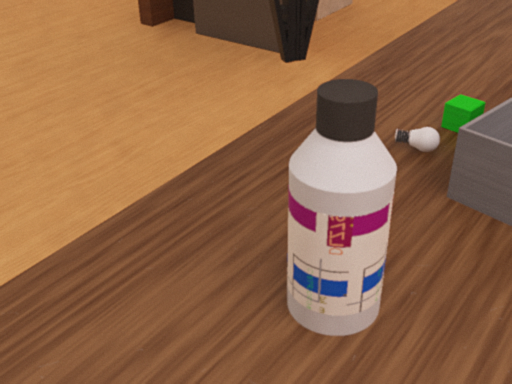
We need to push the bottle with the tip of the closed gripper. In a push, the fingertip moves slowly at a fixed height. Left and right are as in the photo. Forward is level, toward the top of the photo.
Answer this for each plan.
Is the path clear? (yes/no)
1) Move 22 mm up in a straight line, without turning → yes
